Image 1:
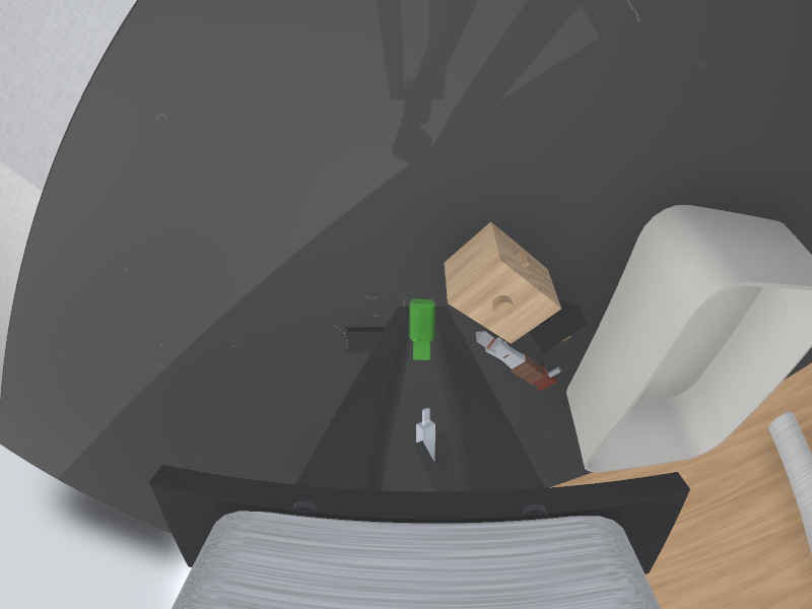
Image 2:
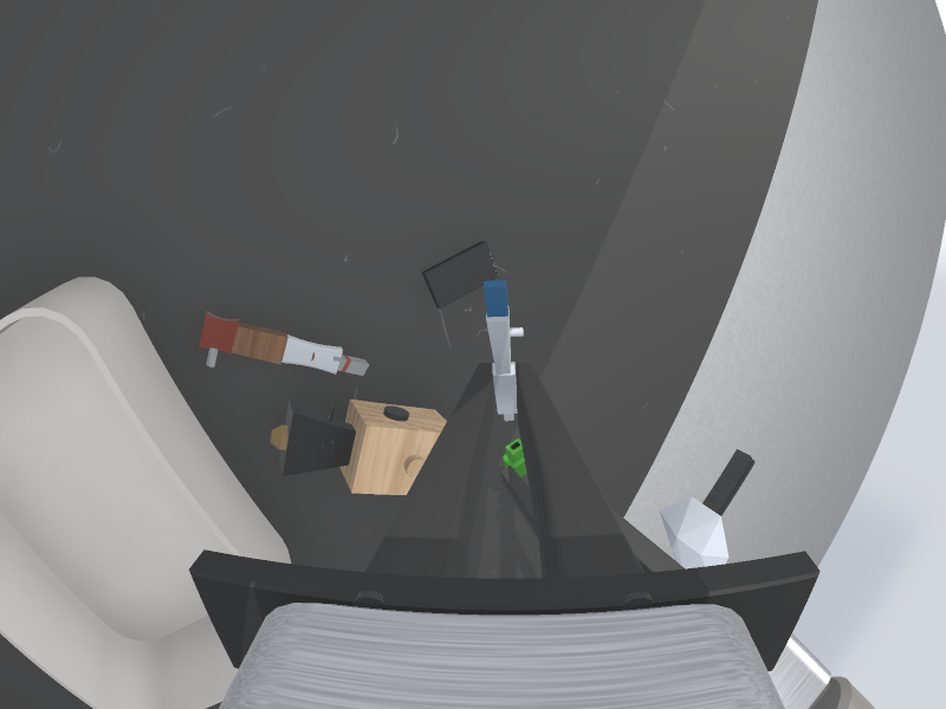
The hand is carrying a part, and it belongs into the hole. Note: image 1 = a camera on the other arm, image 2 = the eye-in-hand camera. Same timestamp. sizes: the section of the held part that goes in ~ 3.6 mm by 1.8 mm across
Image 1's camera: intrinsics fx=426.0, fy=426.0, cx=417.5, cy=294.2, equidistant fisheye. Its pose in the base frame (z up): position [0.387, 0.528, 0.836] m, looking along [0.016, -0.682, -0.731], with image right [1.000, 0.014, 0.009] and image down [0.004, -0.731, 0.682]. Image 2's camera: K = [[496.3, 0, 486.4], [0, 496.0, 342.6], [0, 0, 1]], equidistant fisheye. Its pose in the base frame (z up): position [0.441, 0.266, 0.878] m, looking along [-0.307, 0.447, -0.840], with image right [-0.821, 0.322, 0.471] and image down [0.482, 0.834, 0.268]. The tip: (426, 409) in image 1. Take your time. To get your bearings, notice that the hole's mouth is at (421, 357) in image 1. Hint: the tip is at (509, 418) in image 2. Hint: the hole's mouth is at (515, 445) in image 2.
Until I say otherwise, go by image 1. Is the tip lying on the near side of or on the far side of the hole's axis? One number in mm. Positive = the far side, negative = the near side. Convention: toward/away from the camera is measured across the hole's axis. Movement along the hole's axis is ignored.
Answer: -0.7
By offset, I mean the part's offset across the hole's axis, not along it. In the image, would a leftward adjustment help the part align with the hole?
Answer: Yes
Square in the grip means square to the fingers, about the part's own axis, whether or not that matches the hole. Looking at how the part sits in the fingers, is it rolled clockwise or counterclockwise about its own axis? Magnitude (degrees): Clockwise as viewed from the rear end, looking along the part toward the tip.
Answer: Unclear from this view: somewhere between 24.0° clockwise and 11.0° counterclockwise. I'd look again from closer, or from another side.
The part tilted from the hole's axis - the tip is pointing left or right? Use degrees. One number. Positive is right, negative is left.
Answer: -0.4
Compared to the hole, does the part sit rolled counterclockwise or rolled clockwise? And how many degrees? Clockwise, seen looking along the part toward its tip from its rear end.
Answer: Unclear from this view: somewhere between 68.0° clockwise and 33.0° clockwise. A closer look or another angle would help.
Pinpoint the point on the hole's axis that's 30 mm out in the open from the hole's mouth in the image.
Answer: (420, 419)
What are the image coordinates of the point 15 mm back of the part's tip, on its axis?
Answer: (425, 437)
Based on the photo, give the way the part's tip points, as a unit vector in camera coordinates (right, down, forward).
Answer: [0.00, -0.96, -0.29]
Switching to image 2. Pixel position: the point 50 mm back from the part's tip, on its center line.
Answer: (499, 328)
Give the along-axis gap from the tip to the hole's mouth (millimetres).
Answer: 24.5 mm
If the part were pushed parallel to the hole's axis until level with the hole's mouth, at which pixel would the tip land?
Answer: (512, 450)
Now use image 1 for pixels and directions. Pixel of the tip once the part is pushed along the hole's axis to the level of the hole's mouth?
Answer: (427, 358)
